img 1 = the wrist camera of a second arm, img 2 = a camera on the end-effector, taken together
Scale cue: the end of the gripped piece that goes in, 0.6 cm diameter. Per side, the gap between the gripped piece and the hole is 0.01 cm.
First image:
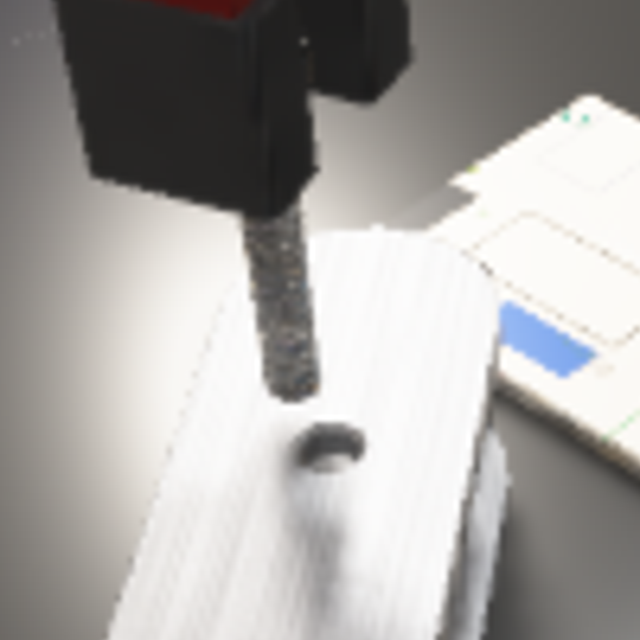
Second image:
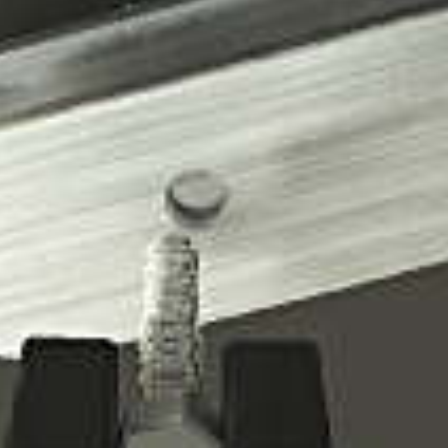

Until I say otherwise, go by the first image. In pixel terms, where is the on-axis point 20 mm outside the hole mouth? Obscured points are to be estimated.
[309, 291]
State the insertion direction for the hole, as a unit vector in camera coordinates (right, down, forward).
[0.02, 0.72, 0.69]
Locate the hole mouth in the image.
[329, 447]
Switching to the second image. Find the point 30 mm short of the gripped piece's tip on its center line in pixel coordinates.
[169, 408]
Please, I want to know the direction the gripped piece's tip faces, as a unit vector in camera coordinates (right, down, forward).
[0.00, -0.36, 0.93]
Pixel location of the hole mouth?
[198, 200]
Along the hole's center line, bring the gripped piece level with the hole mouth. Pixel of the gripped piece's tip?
[172, 239]
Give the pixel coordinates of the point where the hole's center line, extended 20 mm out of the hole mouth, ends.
[200, 289]
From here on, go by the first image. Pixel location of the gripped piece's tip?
[294, 385]
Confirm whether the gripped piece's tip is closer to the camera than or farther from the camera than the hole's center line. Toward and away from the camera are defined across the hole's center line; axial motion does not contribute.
Farther
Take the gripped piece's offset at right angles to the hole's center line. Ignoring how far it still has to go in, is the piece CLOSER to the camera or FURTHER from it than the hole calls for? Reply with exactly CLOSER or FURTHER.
FURTHER
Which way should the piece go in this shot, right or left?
It should go right.
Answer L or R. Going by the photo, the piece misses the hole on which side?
L
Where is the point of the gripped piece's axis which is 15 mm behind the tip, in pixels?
[277, 267]
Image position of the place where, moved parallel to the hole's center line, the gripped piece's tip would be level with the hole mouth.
[298, 416]
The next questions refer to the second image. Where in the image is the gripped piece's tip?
[172, 256]
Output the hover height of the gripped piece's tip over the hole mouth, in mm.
4.2 mm
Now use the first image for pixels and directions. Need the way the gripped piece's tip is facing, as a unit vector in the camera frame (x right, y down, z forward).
[0.02, 0.72, 0.69]
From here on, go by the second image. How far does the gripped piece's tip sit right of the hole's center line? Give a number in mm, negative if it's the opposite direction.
-3.0
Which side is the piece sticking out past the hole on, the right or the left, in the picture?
left
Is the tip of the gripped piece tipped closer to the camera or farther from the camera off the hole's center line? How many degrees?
0°
